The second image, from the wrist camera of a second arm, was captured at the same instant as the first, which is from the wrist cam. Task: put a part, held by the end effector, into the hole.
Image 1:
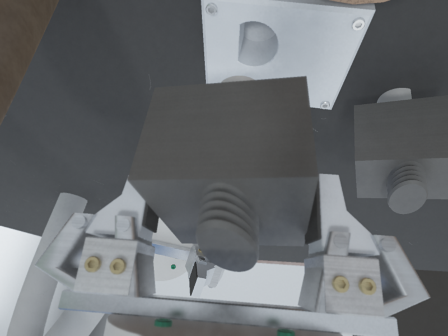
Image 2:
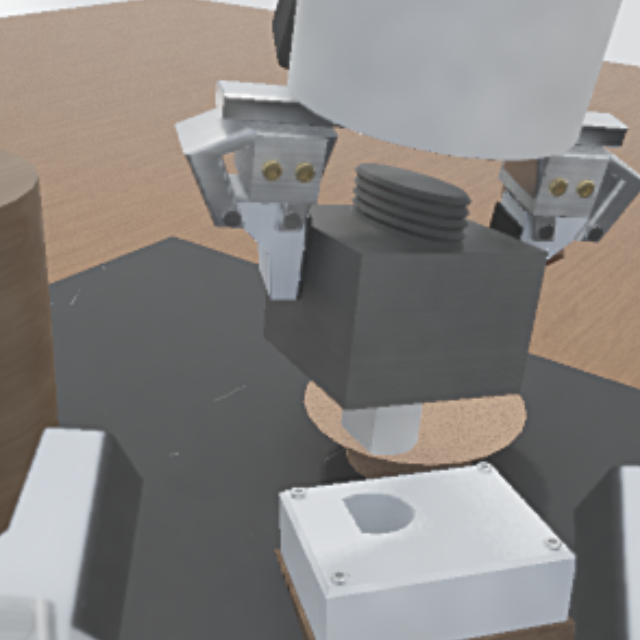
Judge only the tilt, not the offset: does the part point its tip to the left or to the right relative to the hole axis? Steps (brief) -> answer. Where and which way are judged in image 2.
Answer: Tip at [375, 437]
50 mm back along its center line: [397, 278]
If it were straight, that would be at [380, 278]
The difference has a component of 16.7 px to the right
At about 3.55 px/mm, that's 16.7 / 3.55 = 4.7 mm
Its rear end leans asin(4.7 / 50) = 5° that way, so its tip points to the left
Answer: Left
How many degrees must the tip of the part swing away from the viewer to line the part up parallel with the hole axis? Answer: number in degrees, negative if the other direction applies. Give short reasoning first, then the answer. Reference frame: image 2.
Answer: Tip at [375, 437]
50 mm back along its center line: [397, 278]
If it were straight, that would be at [380, 278]
The difference has a component of 1.5 px away from the viewer
At about 1.0 px/mm, that's 1.5 / 1.0 = 1.5 mm
Its rear end leans asin(1.5 / 50) = 2° that way, so its tip points toward the viewer
Answer: 2
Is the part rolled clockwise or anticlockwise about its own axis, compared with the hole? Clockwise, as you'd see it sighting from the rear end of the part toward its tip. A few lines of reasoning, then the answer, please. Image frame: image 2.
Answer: Across its tip, its midline runs from [348, 440] to [402, 434]
Matched to the hole, that would run from [346, 438] to [404, 436]
So it's rolled about 9° anticlockwise
Answer: Anticlockwise
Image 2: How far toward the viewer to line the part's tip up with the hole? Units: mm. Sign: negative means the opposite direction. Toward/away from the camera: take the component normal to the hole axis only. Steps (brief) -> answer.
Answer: Image 2: tip at [375, 437], hole at [373, 512]
Image 1: tip at [239, 95], hole at [253, 45]
Let g be the gap along the axis, d the offset away from image 2's camera, and s the offset to the right in image 2
s ≈ 0.0 mm
In image 2 it looks 22.8 mm out along the axis: 0.86 g + 0.52 d = 22.8
In image 1 it looks 22.9 mm out along the axis: 0.56 g - 0.8 d + 0.19 s = 22.9
Solving: g = 30.8 mm, d = -7.1 mm
Answer: -7.1
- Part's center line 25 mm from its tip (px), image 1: [236, 135]
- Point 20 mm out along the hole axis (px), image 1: [248, 70]
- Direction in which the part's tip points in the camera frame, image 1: [0.08, -0.84, 0.54]
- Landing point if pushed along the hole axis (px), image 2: [373, 523]
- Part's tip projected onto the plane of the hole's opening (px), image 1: [247, 56]
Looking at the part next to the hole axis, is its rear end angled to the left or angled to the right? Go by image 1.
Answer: Right
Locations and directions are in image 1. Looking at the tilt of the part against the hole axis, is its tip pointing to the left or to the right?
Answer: Left
